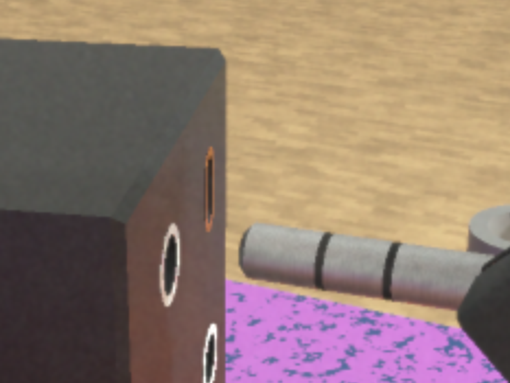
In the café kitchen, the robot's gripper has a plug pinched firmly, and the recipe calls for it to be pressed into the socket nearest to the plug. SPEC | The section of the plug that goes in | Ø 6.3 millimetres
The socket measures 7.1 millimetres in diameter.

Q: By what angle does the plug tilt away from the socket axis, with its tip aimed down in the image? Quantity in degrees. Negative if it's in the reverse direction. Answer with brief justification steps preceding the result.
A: Tip at (244, 249)
20 mm back along its center line: (422, 275)
If it were straight, that would be at (427, 263)
The difference has a component of 12.7 px down in the image
At about 9.34 px/mm, that's 12.7 / 9.34 = 1.4 mm
Its back end leans asin(1.4 / 20) = 4° that way, so its tip points up in the image
Answer: -4
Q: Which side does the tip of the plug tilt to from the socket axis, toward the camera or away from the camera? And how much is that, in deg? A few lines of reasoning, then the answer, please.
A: If it were straight, the plug would be seen about 81° from end-on
It's seen about 72° from end-on
Its back end leans 81 - 72 = 9° toward the camera, so its tip points away from the camera
Answer: away, 9°
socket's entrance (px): (170, 265)
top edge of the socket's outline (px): (172, 233)
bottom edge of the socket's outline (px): (167, 296)
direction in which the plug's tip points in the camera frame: [-0.91, -0.17, 0.38]
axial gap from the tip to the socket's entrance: 8.6 mm
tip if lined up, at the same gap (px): (244, 271)
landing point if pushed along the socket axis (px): (170, 243)
